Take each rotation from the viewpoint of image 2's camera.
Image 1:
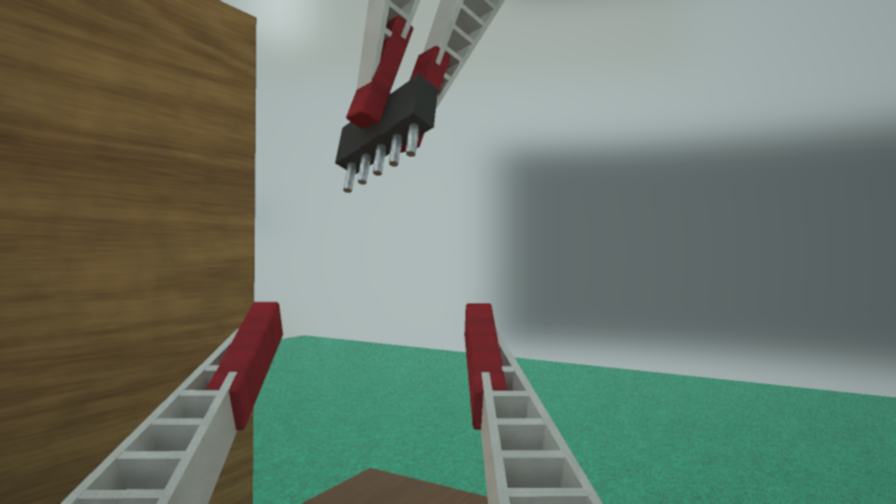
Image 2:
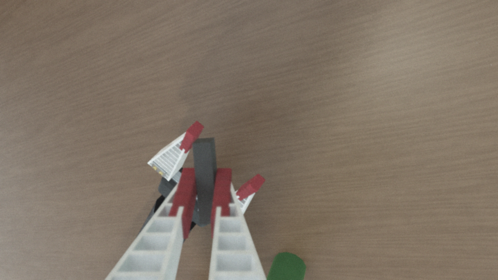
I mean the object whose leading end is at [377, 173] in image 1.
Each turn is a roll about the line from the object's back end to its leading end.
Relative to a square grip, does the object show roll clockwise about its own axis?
No

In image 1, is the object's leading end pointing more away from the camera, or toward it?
Toward
